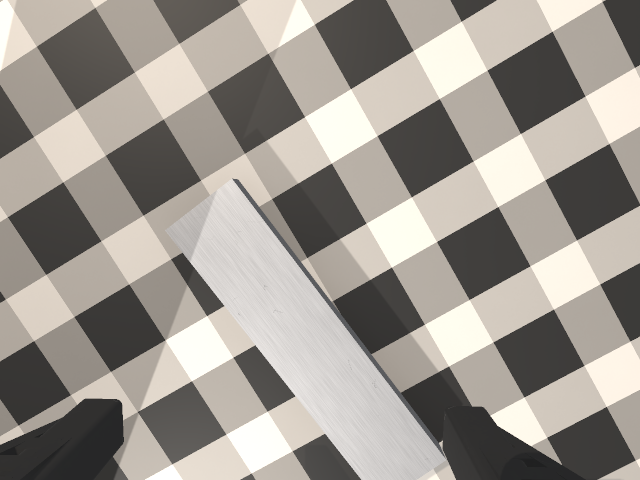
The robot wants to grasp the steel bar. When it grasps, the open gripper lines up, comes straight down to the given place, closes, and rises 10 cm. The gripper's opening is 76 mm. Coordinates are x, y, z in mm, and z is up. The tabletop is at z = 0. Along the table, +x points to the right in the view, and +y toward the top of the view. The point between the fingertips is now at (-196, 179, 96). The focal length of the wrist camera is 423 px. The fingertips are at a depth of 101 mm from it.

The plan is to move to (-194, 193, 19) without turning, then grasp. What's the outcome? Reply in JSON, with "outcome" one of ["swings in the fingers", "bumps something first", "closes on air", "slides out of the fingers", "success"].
{"outcome": "closes on air"}
